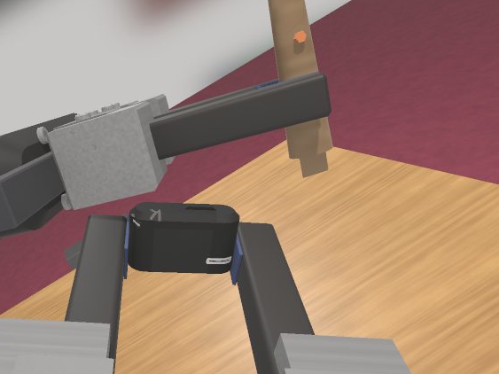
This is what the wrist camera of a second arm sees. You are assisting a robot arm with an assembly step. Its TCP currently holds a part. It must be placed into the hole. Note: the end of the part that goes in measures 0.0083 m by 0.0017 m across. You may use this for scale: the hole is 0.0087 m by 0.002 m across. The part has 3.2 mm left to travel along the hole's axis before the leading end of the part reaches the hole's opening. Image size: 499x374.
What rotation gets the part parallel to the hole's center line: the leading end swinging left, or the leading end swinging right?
left
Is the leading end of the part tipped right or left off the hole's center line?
right
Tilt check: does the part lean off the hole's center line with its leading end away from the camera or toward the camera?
toward
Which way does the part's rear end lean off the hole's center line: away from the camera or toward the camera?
away
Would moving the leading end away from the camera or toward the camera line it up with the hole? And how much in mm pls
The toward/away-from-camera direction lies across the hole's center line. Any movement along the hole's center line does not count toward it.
toward, 32.6 mm
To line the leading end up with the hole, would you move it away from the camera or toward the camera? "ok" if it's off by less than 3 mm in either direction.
toward
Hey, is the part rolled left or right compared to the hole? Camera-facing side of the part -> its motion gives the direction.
right
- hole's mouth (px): (200, 208)
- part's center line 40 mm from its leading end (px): (291, 36)
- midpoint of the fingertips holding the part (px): (317, 90)
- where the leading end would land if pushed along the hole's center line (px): (311, 183)
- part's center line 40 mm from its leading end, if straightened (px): (349, 29)
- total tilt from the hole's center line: 21°
